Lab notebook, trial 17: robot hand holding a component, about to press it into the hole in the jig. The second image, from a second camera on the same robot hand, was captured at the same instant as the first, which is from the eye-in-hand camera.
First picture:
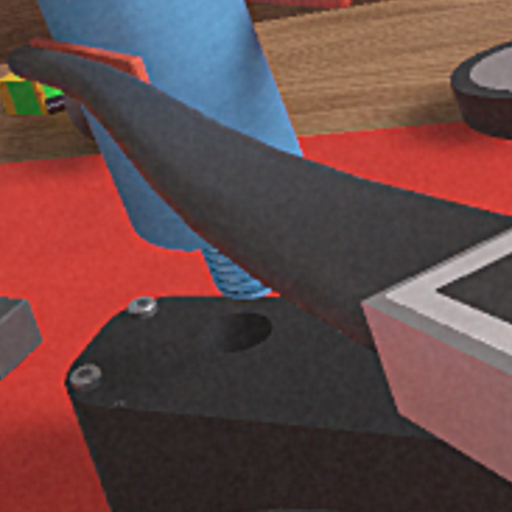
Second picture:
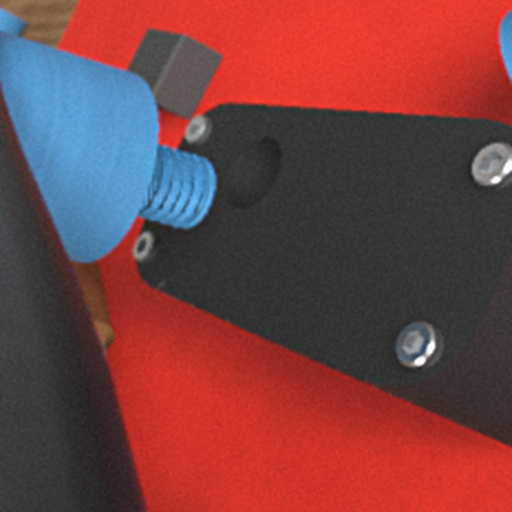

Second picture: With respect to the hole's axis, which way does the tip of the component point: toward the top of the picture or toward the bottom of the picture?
up

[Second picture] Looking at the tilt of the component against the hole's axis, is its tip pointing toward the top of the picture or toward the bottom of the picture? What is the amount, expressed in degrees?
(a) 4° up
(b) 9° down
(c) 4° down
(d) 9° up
d

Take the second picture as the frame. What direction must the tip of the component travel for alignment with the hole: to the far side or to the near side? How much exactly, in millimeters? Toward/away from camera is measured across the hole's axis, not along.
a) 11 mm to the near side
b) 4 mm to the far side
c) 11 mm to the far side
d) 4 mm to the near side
c

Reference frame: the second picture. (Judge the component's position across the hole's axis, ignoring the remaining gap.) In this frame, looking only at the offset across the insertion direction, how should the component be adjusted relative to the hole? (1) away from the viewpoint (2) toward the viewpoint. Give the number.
1

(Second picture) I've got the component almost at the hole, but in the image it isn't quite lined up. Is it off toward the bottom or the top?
bottom

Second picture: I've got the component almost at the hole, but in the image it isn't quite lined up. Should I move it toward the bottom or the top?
top

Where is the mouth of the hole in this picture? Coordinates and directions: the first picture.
(234, 332)

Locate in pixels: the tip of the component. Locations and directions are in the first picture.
(250, 278)

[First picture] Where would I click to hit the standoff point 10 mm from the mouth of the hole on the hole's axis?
(213, 272)

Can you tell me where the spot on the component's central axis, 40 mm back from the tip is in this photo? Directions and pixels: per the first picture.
(151, 31)

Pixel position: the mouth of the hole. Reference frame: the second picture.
(253, 173)

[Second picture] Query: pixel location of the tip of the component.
(193, 193)

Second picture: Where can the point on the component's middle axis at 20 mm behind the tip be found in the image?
(60, 154)

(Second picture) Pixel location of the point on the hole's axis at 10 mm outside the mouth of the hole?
(197, 144)

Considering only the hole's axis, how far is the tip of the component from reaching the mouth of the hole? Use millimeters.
13 mm

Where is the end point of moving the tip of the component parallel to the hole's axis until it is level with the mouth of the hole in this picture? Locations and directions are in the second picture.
(271, 232)

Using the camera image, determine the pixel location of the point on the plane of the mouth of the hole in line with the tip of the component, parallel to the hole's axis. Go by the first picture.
(280, 363)

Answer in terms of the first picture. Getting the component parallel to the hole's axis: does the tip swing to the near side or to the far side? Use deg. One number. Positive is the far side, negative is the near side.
-9

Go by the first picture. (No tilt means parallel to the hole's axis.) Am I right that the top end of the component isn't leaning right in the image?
Yes

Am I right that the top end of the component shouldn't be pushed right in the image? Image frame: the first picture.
No
